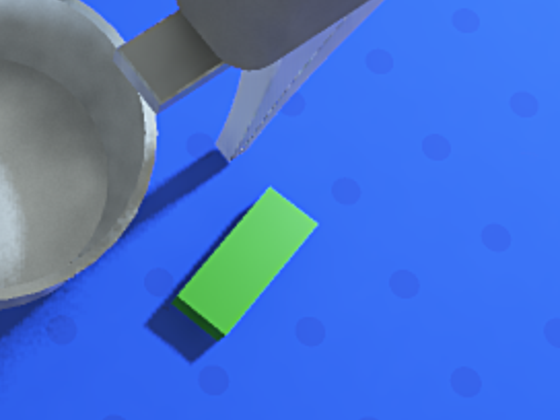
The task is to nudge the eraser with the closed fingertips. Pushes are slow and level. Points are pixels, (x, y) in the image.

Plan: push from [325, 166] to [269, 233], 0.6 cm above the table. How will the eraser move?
It slides along with almost no turn.
